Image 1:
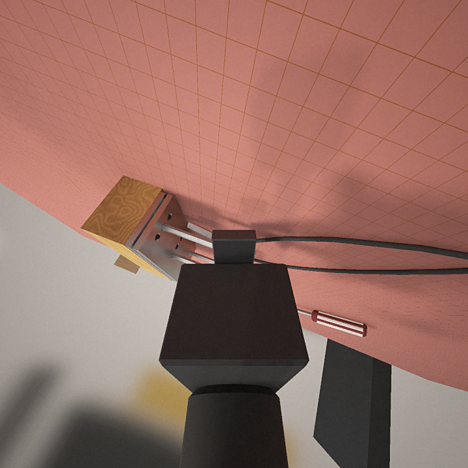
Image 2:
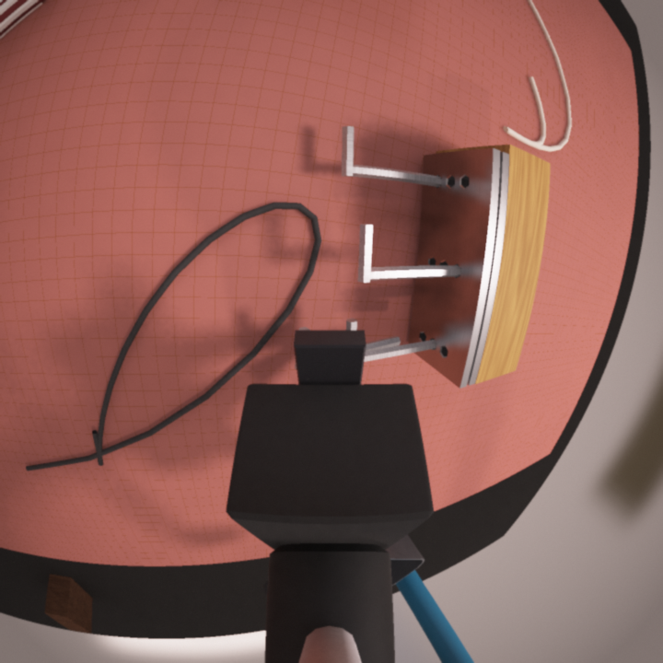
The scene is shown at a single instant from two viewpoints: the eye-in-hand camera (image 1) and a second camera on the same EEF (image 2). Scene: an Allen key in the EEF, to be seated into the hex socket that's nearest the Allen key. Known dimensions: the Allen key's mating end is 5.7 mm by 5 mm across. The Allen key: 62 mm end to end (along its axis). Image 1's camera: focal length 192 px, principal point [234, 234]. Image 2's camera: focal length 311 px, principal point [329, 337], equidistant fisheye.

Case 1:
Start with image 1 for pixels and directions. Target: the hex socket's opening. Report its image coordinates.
[169, 217]
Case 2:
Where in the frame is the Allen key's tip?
[188, 224]
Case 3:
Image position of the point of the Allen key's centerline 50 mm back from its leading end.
[241, 249]
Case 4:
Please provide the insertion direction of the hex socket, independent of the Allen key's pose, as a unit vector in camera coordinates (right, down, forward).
[-0.94, -0.33, 0.14]
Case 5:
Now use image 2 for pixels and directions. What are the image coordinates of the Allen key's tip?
[397, 340]
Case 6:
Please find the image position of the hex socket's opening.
[422, 337]
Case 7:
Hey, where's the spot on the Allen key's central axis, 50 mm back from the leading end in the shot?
[317, 359]
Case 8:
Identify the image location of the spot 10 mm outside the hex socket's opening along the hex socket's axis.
[409, 339]
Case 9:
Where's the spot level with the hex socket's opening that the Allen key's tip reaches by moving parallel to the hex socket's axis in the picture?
[422, 336]
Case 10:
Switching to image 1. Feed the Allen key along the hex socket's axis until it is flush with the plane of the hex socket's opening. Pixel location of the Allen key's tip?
[169, 217]
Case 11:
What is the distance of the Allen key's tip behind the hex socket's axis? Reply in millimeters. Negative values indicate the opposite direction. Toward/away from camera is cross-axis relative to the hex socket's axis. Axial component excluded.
+0.6
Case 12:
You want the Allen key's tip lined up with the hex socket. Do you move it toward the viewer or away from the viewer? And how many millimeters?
Toward, 0.6 mm
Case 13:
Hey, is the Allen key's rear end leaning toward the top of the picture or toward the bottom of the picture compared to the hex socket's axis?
Down
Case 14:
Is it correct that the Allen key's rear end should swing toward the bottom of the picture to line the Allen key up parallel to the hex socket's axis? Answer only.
No
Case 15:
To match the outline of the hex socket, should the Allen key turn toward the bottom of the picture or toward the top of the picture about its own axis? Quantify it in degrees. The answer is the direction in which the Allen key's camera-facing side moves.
Can't tell exactly from this view: somewhere between 13° up and 23° down. I'd look again from closer, or from another side.
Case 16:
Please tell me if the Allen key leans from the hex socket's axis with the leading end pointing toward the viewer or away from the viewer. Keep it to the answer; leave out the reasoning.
Away
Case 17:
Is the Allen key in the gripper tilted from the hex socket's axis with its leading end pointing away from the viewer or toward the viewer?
Away
